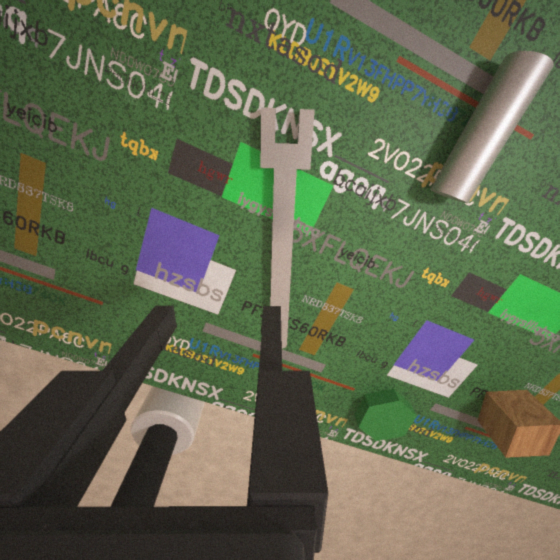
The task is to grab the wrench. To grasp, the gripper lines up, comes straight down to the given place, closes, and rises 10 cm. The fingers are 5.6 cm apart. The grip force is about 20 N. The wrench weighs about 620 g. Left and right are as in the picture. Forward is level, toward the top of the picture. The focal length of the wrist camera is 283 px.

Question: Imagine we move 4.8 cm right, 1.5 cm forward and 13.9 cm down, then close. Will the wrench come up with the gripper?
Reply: Yes

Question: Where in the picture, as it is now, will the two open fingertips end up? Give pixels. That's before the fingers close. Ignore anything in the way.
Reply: [261, 236] and [314, 236]

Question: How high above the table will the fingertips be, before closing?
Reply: 0.6 cm

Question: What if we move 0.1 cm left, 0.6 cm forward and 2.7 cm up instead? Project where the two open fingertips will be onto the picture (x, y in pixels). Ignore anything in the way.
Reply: [155, 332] and [259, 332]

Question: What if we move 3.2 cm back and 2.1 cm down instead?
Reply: [190, 338] and [265, 338]

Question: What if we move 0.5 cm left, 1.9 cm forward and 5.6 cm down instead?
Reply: [189, 258] and [260, 259]

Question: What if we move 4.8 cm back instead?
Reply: [185, 375] and [264, 375]
